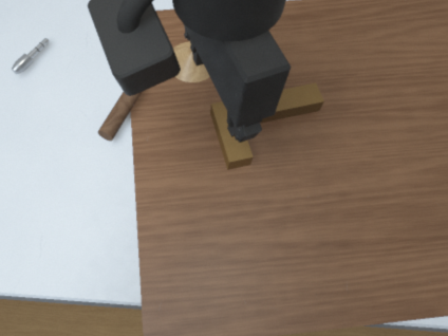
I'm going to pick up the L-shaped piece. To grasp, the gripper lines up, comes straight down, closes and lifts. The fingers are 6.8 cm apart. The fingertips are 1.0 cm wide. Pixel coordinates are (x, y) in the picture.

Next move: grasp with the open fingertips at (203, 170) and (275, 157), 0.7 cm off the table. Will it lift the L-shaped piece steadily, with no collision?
Yes
